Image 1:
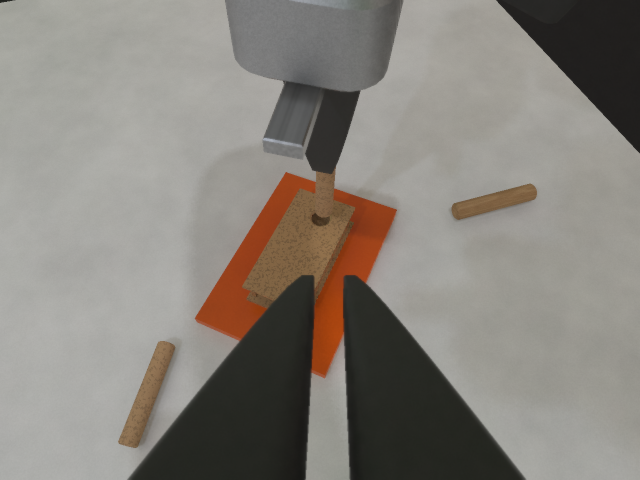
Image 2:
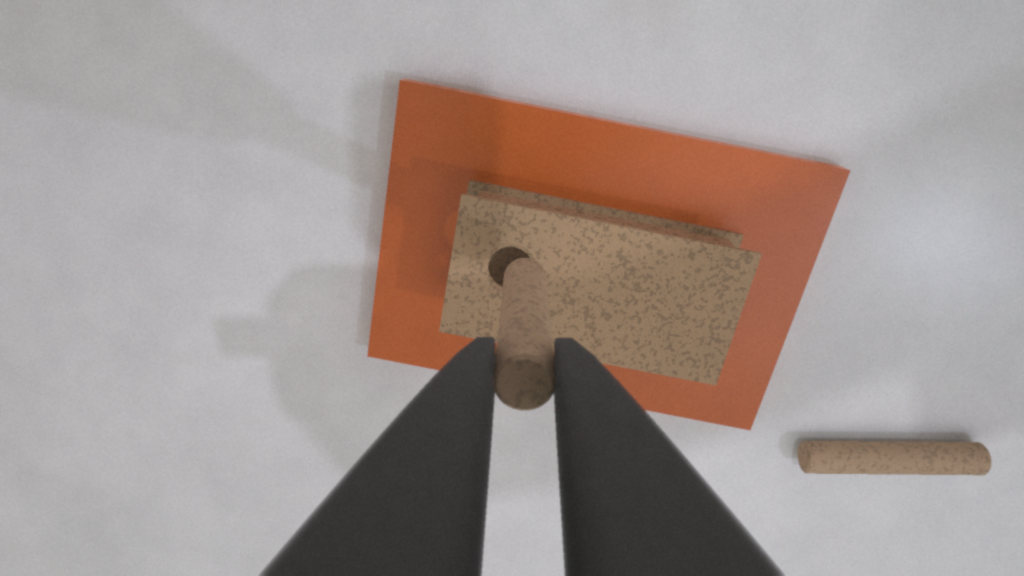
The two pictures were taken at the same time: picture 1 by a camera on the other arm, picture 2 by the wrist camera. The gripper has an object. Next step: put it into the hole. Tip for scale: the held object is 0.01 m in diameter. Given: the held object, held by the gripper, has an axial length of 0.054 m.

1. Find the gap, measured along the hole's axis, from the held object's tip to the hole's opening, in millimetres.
13.3
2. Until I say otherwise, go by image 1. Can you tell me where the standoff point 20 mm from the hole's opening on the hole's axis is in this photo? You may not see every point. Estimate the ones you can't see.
(320, 197)
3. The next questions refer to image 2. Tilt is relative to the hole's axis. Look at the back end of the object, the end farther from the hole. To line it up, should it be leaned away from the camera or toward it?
Away
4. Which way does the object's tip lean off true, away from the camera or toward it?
Away
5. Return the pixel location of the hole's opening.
(510, 269)
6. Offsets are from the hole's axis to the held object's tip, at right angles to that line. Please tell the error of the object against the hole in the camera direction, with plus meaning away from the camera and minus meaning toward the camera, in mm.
-3.3 mm
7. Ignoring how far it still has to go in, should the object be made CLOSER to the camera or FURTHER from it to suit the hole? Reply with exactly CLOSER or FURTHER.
FURTHER
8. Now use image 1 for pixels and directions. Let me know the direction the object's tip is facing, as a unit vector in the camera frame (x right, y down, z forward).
[-0.02, 0.50, 0.87]
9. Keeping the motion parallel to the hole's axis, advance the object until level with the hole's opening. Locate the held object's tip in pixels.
(323, 223)
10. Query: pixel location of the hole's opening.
(320, 217)
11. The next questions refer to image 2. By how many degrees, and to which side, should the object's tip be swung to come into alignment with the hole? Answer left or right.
2 degrees, right
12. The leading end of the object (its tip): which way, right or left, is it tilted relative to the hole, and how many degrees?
Left, 2°
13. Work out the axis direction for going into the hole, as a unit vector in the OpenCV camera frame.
[0.06, -0.36, 0.93]
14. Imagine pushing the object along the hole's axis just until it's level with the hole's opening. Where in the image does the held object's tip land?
(526, 259)
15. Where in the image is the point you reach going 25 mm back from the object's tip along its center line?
(524, 316)
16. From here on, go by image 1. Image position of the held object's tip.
(323, 210)
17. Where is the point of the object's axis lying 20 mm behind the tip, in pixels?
(324, 190)
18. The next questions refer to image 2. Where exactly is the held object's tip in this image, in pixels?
(525, 277)
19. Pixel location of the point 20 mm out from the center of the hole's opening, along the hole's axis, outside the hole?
(505, 298)
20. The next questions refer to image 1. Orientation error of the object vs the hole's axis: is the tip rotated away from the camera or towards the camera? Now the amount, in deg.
2° away
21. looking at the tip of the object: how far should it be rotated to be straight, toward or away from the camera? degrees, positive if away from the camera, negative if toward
-2°
